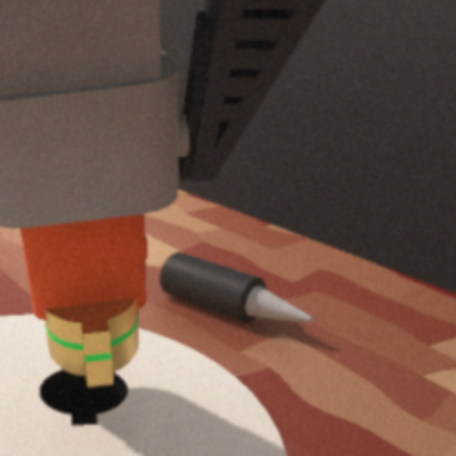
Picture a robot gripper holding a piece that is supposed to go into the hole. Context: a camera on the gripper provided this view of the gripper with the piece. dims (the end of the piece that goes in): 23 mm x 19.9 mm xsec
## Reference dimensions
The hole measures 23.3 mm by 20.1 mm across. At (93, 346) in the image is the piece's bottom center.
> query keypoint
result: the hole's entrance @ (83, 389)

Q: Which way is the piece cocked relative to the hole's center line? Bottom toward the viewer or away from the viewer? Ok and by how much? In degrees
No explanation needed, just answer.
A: Away, 10°
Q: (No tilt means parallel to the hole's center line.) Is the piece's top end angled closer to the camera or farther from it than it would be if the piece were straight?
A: It's angled closer to the camera.
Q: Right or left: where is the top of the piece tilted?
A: left
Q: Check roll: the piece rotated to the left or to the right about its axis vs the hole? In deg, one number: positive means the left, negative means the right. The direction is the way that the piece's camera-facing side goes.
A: -4
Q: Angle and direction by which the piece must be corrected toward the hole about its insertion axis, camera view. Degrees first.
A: 4° clockwise
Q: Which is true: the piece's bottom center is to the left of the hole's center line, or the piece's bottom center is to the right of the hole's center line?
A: Right
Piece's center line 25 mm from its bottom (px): (84, 249)
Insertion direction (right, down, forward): [0.03, 0.92, 0.39]
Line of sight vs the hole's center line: 57°
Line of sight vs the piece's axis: 50°
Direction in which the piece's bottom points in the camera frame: [0.09, 0.83, 0.55]
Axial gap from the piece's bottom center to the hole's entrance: 11 mm
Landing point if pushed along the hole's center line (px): (94, 389)
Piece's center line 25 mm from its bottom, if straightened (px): (91, 238)
